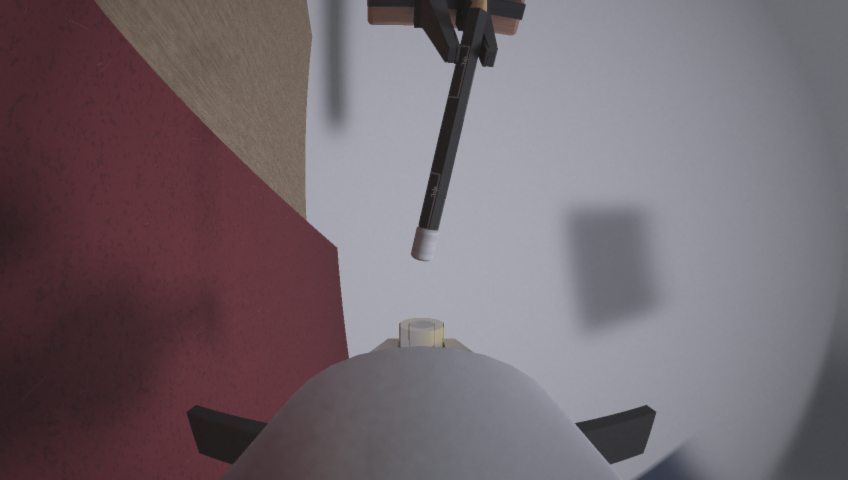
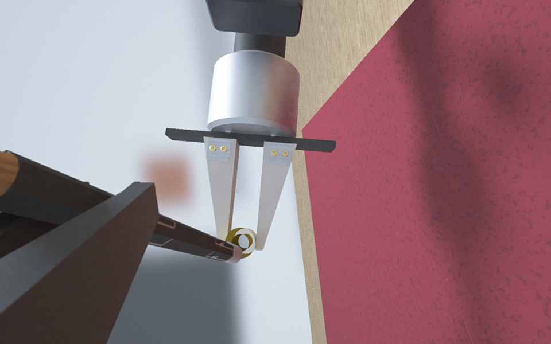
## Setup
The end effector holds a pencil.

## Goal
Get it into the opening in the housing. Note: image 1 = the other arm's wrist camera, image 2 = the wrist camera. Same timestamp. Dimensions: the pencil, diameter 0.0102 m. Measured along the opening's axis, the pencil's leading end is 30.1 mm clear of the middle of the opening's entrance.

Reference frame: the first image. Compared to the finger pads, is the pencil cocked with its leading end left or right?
left
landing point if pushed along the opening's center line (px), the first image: [420, 320]
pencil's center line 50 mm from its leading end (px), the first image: [445, 151]
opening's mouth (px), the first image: [421, 324]
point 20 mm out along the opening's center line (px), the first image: [421, 281]
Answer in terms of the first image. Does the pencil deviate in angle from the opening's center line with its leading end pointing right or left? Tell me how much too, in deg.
left, 12 degrees
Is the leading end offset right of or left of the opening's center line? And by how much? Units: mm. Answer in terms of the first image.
left, 0.4 mm
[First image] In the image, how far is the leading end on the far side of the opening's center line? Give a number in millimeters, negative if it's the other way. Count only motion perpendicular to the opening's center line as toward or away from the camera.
5.1
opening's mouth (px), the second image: [240, 243]
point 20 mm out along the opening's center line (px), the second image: [236, 244]
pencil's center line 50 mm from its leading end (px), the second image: [195, 241]
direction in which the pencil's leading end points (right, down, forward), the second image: [0.18, 0.38, 0.91]
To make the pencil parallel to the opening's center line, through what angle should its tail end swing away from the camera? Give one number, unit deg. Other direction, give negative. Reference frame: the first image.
9
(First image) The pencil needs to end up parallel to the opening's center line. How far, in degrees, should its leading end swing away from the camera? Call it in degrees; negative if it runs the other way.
-9
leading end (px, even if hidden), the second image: [234, 254]
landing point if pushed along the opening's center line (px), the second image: [239, 250]
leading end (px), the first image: [420, 258]
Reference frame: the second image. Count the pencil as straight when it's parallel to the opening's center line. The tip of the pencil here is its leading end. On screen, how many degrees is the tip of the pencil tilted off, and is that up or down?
10°, down
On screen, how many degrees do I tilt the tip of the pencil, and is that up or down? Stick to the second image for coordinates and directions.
10°, up
